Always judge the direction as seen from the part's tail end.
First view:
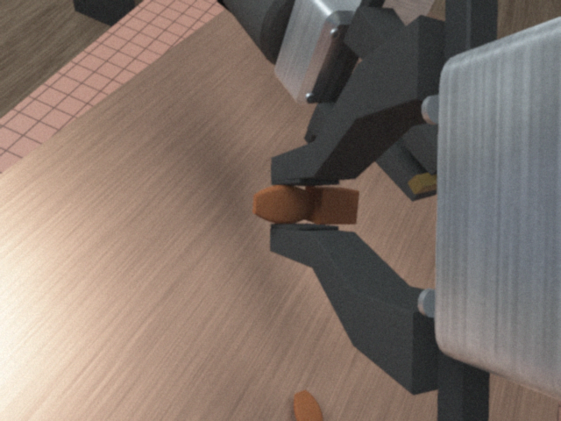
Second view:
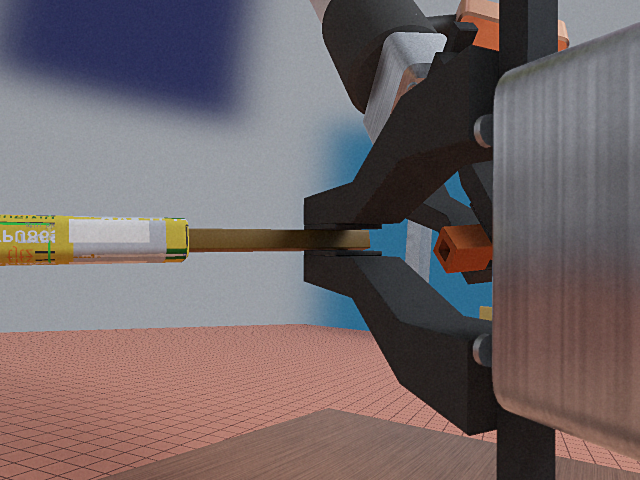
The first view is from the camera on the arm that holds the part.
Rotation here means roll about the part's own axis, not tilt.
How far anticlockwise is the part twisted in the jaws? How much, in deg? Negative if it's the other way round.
-7
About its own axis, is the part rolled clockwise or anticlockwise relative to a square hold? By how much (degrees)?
Clockwise, 7 degrees
